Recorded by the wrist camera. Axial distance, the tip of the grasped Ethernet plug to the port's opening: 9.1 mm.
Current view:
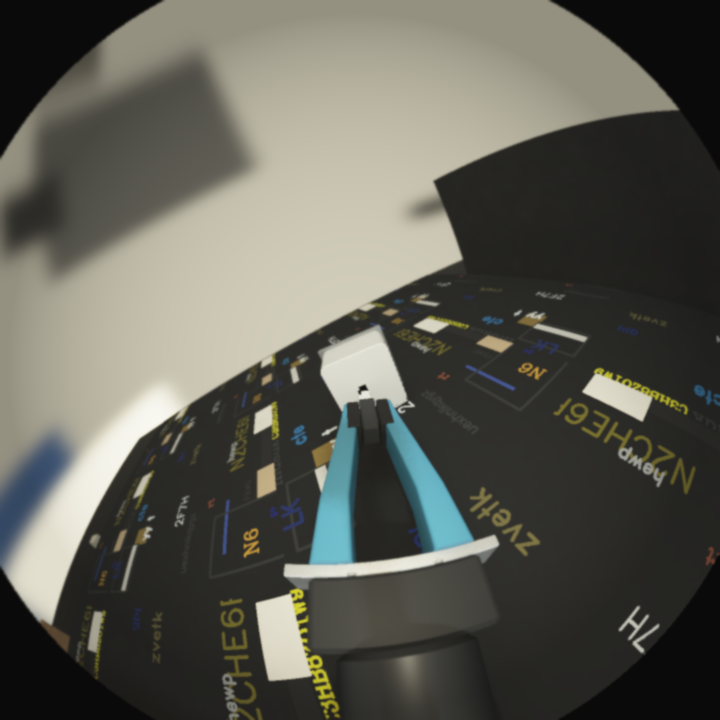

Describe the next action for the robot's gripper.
Swing the grasped Ethernet plug's rear end 5° away from the camera, pivoting on its tip. Twist it 19° counterclockwise, as seen from its rear end. Move the grasped Ethernet plug 0.8 mm toward the camera. Then guide it straight in.
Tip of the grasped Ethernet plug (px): [365, 397]
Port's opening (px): [364, 390]
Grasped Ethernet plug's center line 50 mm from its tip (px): [370, 431]
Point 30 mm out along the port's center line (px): [367, 410]
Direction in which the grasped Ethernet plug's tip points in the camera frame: [-0.04, -0.34, 0.94]
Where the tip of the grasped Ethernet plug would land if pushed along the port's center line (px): [364, 391]
